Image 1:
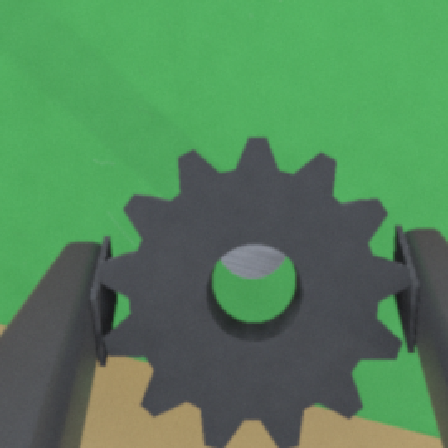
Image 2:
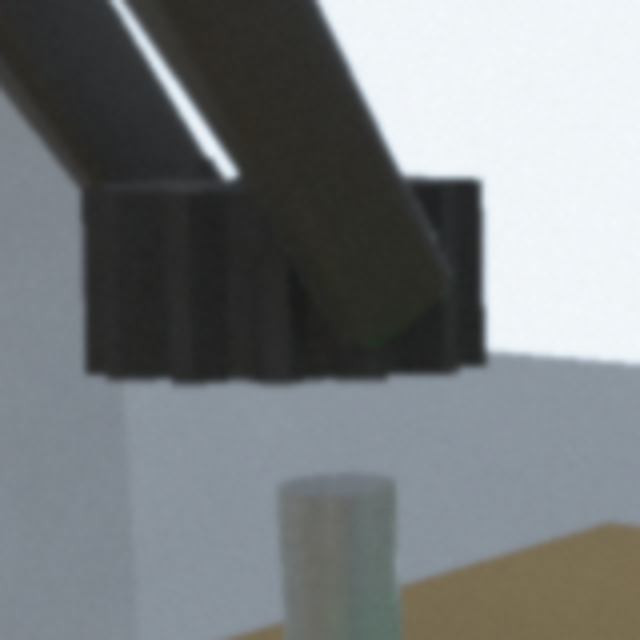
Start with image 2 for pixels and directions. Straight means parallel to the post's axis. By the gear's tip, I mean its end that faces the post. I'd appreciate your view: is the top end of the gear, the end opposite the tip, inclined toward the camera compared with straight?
No
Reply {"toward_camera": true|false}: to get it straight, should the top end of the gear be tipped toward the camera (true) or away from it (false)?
{"toward_camera": true}
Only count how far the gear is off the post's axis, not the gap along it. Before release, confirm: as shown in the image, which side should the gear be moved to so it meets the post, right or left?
Right
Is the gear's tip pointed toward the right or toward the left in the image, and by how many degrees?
Toward the left, 2°
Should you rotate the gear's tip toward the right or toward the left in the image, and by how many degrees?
Toward the right, 2°
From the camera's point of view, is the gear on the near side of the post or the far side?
The near side.
